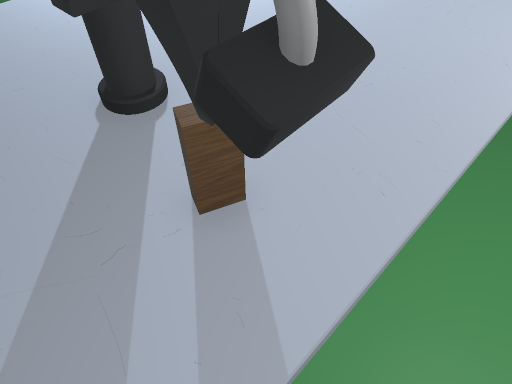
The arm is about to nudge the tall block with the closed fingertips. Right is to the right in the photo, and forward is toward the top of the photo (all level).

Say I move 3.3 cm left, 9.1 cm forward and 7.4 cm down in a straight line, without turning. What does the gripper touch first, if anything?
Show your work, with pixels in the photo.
Path of the gripper's tip: (211, 120) to (192, 121)
Height above the table: 14.4 cm to 6.9 cm
After 4.9 cm, a finger hits the tall block at (199, 123).
Answer: The tall block
